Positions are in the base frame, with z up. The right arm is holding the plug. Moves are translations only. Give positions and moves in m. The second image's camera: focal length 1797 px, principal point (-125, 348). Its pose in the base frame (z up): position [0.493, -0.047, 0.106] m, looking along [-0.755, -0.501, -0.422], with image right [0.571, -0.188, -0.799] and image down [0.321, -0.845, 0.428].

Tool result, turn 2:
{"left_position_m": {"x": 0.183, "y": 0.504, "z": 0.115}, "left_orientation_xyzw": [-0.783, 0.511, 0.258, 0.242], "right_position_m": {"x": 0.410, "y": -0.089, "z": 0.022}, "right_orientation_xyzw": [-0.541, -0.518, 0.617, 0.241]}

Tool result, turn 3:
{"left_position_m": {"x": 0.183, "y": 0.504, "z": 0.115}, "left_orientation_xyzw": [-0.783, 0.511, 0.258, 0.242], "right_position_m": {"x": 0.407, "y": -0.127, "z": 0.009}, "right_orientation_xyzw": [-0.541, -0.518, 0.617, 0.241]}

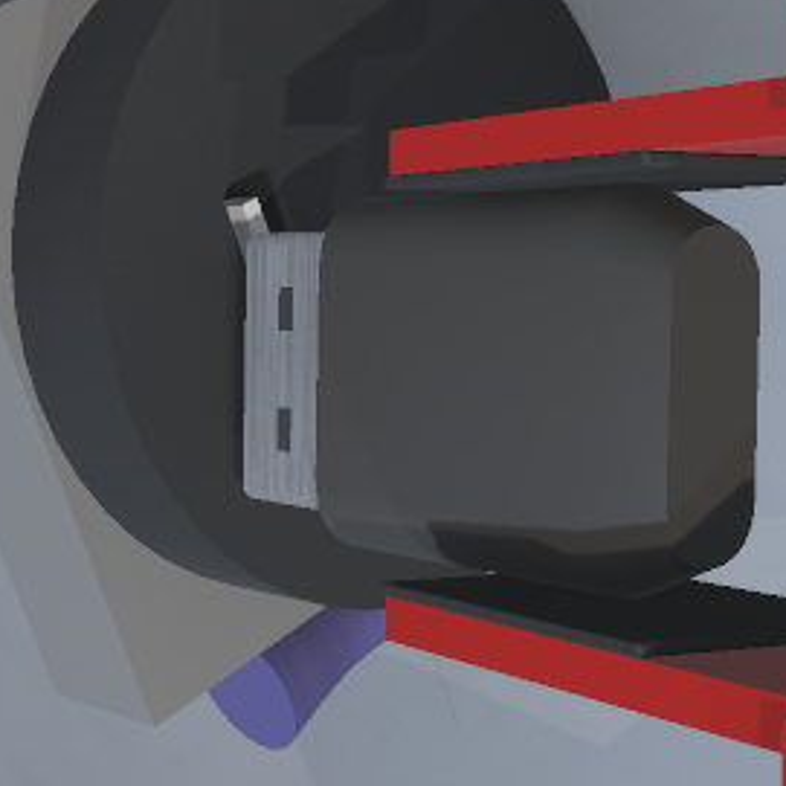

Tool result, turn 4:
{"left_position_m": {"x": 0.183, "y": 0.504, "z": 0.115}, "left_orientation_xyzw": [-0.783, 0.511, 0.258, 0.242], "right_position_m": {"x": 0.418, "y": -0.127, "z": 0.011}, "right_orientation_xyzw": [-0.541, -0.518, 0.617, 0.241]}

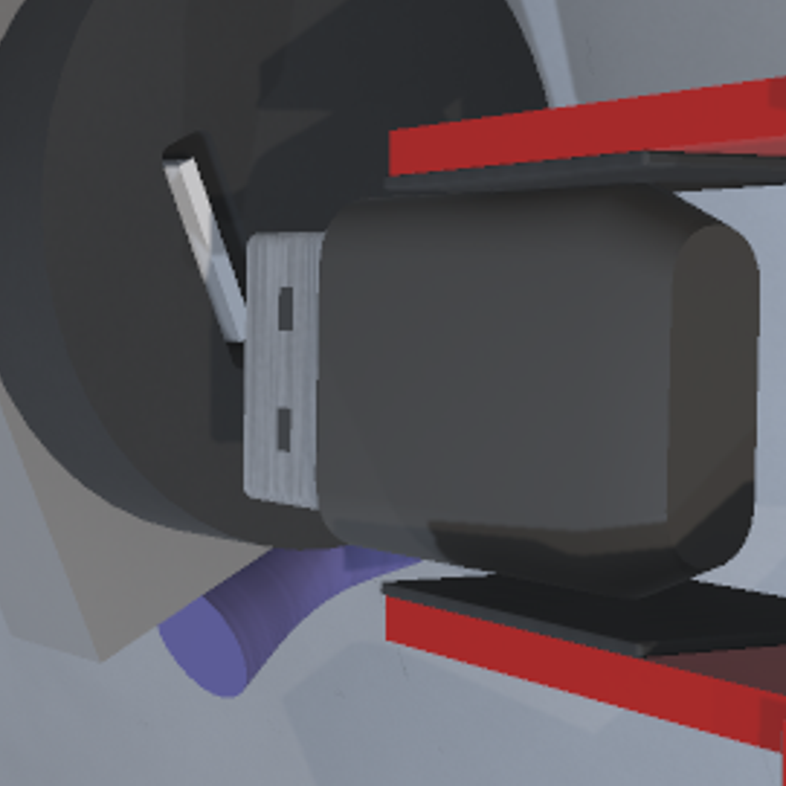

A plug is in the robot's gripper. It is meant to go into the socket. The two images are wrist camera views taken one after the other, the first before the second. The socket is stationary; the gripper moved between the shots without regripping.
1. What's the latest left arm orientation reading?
[-0.783, 0.511, 0.258, 0.242]
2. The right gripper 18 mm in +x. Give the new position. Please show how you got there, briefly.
Now at {"x": 0.418, "y": -0.127, "z": 0.011}
Move by {"x": 0.018, "y": 0.000, "z": 0.000}
x: 0.418 + 0.018 = 0.436
y: -0.127 + 0.000 = -0.127
z: 0.011 + 0.000 = 0.011
Final answer: {"x": 0.436, "y": -0.127, "z": 0.011}
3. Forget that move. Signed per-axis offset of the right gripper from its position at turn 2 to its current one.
{"x": 0.008, "y": -0.038, "z": -0.011}
